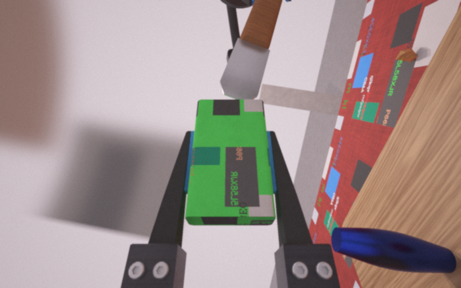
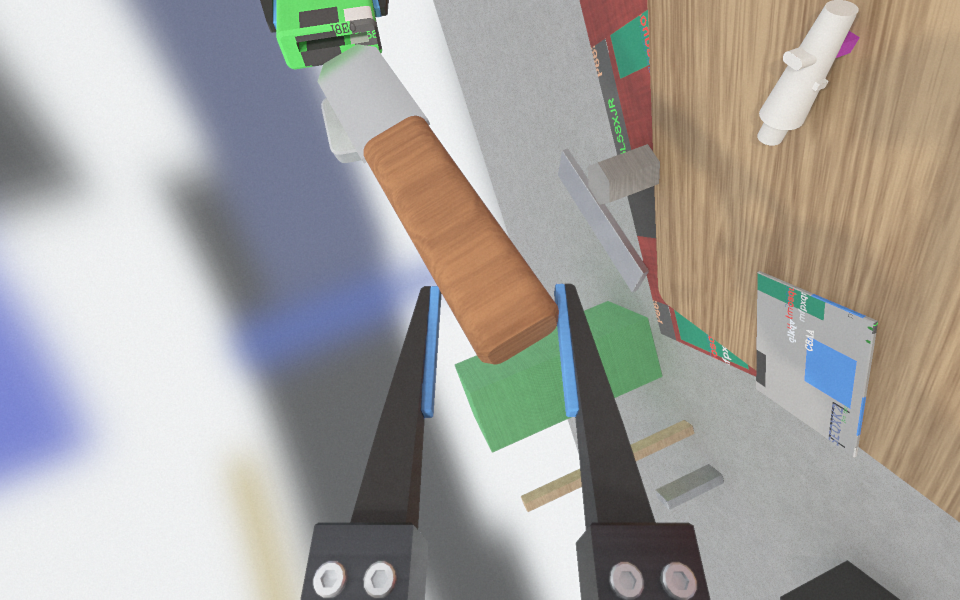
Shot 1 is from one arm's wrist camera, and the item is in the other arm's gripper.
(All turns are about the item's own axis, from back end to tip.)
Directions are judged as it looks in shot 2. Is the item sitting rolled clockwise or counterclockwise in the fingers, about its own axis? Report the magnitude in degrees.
Counterclockwise, 13°
